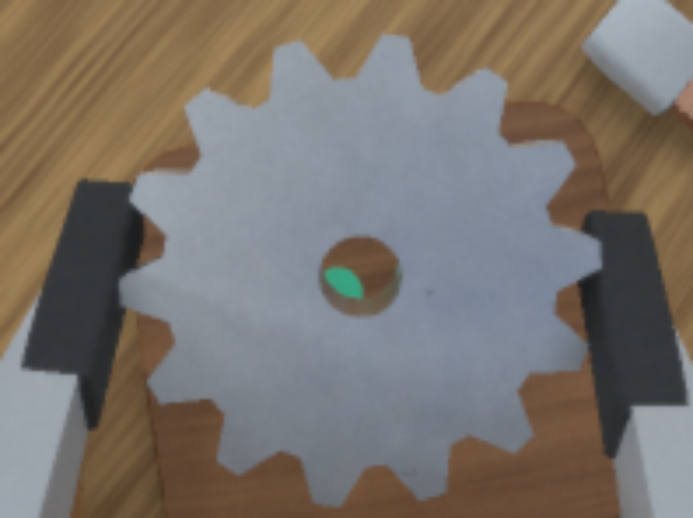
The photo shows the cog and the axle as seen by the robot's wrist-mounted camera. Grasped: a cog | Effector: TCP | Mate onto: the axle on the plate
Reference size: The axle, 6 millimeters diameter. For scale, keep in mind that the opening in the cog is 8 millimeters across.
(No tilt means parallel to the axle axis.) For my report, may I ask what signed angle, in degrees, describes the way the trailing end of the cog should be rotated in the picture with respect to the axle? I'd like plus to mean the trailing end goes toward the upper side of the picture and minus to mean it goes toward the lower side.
+13°
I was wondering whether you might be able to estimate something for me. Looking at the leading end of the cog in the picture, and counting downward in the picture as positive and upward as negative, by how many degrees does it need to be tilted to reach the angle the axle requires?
+13°
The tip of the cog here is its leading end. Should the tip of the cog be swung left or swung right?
It should be swung left.
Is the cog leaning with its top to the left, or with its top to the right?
Top to the left
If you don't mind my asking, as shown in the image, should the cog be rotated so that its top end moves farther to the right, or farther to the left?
Its top end should move 3° farther to the right.
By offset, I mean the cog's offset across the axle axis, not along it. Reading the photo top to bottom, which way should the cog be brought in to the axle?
Toward the bottom
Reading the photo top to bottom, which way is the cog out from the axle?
Toward the top
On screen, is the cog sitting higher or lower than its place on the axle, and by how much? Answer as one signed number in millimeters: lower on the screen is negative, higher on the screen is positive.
+1.4 mm
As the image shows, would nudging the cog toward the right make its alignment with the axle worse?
Yes
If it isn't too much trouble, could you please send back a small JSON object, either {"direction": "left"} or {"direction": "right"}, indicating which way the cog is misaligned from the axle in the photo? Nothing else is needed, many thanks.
{"direction": "right"}
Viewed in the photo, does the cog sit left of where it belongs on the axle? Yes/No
No
